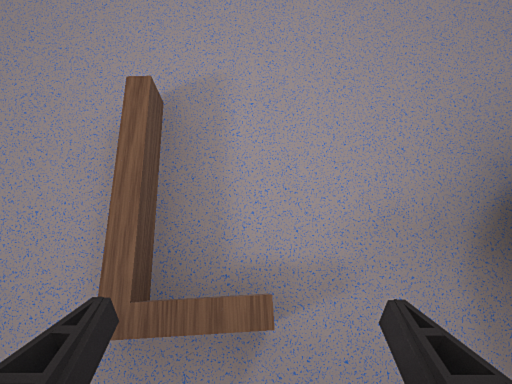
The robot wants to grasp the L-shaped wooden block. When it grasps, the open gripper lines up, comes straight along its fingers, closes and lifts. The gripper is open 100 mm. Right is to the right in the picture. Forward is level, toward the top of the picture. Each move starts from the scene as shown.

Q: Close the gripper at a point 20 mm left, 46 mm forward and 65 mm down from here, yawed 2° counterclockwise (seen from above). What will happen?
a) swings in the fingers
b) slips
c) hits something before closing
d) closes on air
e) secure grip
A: c

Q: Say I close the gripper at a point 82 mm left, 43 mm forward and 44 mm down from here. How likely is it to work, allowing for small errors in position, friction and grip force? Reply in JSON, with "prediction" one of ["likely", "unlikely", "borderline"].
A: {"prediction": "likely"}

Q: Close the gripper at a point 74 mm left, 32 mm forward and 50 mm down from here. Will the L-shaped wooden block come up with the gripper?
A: Yes.
